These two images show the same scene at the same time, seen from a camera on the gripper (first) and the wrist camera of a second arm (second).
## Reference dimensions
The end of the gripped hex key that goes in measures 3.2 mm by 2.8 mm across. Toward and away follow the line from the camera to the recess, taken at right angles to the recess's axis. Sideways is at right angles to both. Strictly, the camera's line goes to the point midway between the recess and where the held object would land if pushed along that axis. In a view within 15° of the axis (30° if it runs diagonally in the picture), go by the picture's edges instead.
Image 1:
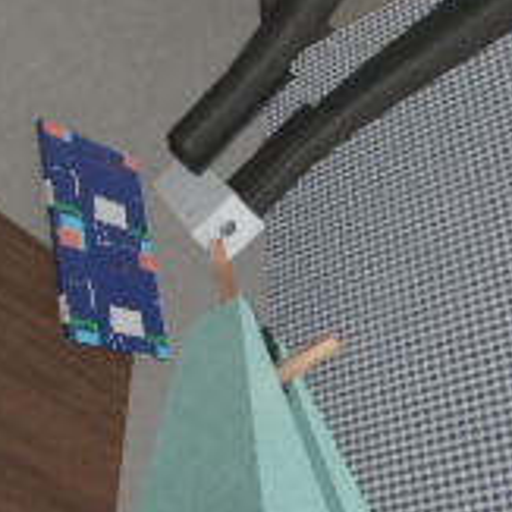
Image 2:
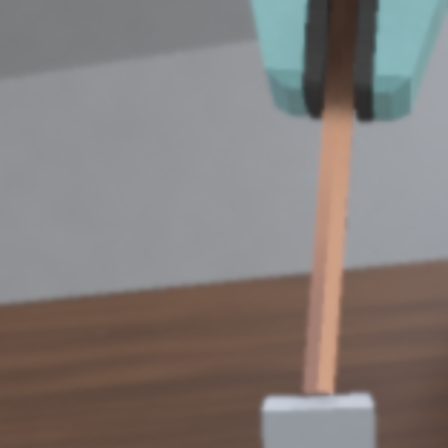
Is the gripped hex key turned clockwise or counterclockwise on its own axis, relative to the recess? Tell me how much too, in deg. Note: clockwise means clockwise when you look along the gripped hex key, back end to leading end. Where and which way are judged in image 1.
Unclear from this view: somewhere between 14 deg clockwise and 27 deg counterclockwise. I'd look again from closer, or from another side.

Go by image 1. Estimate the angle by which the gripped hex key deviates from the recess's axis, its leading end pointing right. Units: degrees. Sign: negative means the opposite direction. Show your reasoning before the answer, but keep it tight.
Leading end at (215, 243)
10 mm back along its center line: (222, 273)
If it were straight, that would be at (236, 268)
The difference has a component of 13.3 px left
At about 5.77 px/mm, that's 13.3 / 5.77 = 2.3 mm
Its back end leans asin(2.3 / 10) = 13° that way, so its leading end points right
=> +13
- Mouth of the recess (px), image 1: (228, 230)
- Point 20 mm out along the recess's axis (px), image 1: (272, 280)
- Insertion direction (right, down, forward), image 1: [-0.32, -0.50, 0.80]
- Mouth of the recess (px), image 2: (317, 402)
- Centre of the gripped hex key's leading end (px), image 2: (318, 394)
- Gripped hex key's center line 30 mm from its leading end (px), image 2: (340, 84)
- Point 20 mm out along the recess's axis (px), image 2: (309, 179)
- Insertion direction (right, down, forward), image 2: [0.03, 0.98, 0.19]
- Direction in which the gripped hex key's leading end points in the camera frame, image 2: [-0.07, 1.00, -0.04]
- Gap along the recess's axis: 0.4 mm
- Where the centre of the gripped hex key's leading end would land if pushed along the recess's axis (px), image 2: (318, 398)
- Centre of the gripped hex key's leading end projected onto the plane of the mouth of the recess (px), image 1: (215, 242)

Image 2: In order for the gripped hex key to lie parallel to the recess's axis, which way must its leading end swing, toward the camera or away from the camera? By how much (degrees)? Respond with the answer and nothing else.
Away, 13 deg

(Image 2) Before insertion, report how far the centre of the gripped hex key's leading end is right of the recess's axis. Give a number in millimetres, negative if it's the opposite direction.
+0.1
